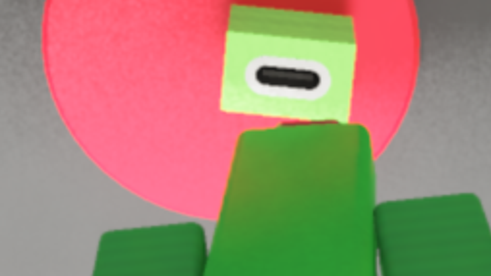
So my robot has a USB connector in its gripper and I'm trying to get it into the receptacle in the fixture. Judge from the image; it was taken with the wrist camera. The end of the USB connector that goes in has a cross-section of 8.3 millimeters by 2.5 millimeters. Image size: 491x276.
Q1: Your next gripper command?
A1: Tilt the USB connector's back end 3° right, pivoting on its tip. Twist it 12° clockwise, as seen from its back end. Move the USB connector 3 mm left and 1 mm away from the camera. Then guide it straight in.
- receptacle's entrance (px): [287, 77]
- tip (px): [308, 129]
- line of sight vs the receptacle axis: 24°

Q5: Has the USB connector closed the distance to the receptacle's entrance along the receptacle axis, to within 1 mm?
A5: no
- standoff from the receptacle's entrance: 16 mm
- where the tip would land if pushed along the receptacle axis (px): [306, 73]
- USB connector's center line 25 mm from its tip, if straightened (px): [311, 251]
